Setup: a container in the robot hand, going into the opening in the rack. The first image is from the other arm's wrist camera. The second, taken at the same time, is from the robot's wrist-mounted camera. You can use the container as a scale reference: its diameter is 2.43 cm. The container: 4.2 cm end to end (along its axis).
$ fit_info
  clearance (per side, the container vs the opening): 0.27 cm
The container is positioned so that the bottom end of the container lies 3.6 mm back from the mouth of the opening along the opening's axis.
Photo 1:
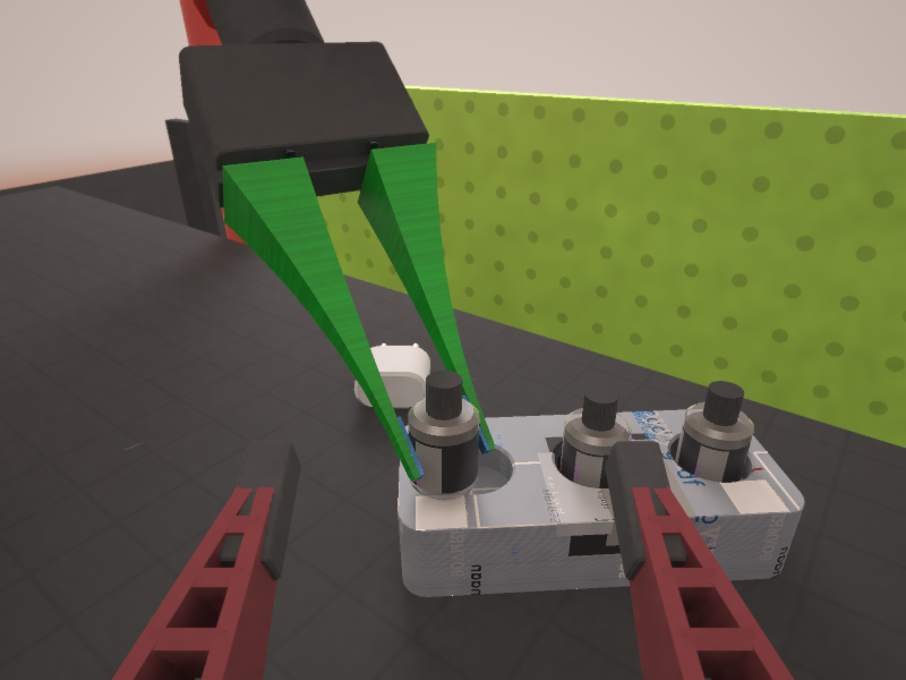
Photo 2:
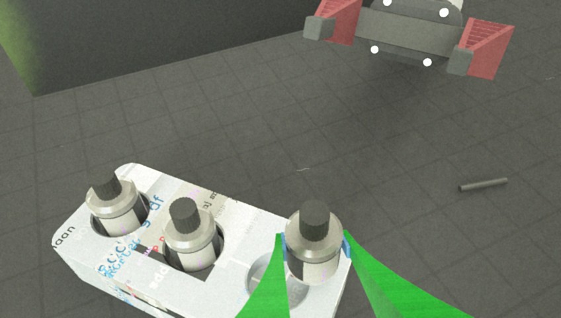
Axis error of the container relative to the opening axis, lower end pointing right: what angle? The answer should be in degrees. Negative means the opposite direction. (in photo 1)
-1

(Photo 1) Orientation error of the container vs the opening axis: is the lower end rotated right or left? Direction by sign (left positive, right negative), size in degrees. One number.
+1

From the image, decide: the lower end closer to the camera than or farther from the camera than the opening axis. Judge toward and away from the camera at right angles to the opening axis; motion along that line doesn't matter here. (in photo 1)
closer

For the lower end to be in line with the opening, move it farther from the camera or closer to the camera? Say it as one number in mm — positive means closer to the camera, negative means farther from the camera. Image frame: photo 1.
-12.8

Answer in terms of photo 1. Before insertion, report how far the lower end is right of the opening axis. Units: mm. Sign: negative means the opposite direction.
-11.3

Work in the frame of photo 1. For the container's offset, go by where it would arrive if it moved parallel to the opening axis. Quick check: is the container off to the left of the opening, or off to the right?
It's off to the left.

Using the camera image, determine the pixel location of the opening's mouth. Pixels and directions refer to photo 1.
[473, 465]

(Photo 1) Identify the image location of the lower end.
[443, 481]

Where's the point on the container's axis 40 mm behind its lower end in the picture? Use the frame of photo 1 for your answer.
[443, 384]

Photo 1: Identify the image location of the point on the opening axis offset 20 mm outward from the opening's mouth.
[474, 422]

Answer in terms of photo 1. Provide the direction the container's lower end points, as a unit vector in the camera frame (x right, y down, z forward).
[-0.01, 0.90, 0.44]

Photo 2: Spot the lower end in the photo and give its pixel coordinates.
[312, 262]

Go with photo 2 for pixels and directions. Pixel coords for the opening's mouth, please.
[278, 278]

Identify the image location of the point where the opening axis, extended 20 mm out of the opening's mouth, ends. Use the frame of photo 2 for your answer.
[277, 257]

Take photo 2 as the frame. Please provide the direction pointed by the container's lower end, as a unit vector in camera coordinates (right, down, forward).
[0.04, 0.66, 0.75]

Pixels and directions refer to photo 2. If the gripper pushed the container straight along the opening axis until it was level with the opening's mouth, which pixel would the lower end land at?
[311, 266]

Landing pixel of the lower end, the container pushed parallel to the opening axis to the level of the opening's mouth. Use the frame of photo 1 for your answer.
[443, 488]

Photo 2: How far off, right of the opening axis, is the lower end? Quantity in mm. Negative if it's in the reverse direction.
+15.5

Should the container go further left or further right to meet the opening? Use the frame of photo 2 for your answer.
left
